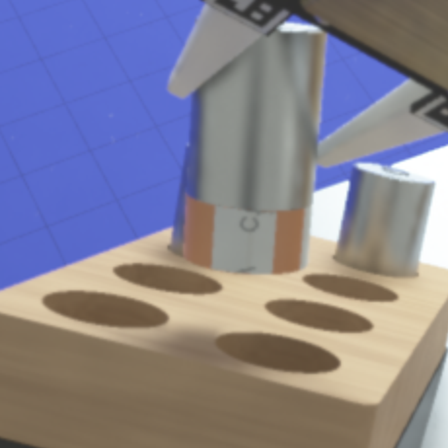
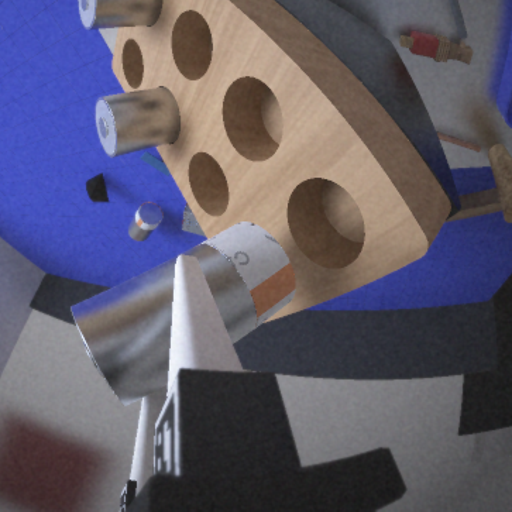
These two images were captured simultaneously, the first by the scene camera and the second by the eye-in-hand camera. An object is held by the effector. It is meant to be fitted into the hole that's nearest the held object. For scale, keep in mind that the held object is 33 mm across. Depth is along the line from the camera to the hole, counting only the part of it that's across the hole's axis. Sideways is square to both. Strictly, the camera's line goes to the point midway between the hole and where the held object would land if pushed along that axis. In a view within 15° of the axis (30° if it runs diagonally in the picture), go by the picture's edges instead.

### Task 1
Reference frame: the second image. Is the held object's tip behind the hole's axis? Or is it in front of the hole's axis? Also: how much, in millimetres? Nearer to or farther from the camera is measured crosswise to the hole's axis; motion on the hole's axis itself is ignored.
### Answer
behind, 13.3 mm
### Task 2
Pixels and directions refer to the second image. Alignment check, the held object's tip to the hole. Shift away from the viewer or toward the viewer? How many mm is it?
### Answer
toward, 13.3 mm
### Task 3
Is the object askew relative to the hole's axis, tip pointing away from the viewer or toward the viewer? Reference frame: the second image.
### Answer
toward
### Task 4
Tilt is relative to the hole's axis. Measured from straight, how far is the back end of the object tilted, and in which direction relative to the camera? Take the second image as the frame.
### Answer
5°, away from the camera
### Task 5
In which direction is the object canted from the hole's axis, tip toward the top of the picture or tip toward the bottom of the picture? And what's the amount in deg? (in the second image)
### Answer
up, 3 deg
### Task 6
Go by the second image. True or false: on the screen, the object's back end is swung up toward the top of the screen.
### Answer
False
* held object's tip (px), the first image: (245,259)
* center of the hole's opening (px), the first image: (278,351)
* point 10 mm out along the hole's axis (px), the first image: (285,316)
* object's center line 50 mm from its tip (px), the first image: (258,67)
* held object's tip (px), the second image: (261,264)
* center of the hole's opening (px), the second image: (323,225)
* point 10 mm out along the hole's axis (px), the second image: (306,235)
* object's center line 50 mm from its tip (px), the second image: (129,341)
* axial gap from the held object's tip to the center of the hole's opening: 22.4 mm
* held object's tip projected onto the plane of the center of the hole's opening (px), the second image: (301,239)
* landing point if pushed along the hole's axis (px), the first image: (231,340)
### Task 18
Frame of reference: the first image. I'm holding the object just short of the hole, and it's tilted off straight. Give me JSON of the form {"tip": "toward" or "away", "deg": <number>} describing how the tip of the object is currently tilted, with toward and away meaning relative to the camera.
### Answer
{"tip": "away", "deg": 2}
